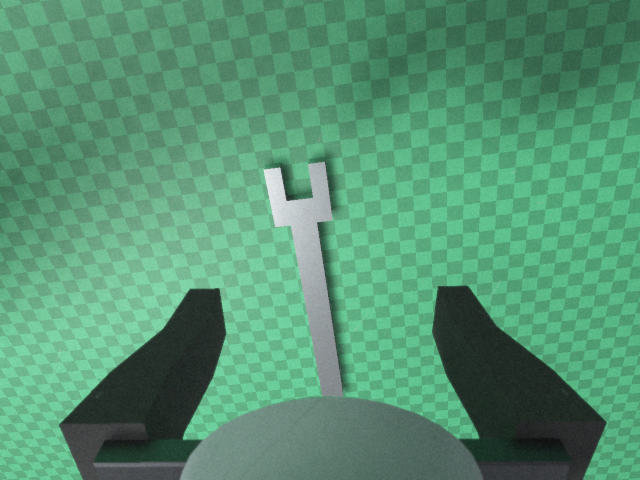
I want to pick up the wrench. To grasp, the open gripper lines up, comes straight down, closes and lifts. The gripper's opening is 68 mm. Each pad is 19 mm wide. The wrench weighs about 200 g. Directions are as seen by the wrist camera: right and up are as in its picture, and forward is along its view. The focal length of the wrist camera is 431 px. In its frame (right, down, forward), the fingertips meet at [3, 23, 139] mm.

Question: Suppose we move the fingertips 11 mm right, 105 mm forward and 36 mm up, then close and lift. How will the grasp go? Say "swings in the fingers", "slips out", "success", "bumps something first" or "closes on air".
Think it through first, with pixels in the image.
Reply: Open fingertips: [283, 217] and [403, 216]
Their height above the table: 2 mm
Way in: a finger hits the wrench at [281, 207].
Answer: bumps something first

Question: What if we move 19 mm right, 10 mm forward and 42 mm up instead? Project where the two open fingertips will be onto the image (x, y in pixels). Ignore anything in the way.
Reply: [284, 186] and [482, 183]

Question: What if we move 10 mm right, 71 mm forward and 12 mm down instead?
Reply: [276, 311] and [417, 310]

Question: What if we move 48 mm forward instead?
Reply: [247, 293] and [405, 292]

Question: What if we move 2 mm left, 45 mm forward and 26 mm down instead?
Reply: [242, 354] and [402, 353]
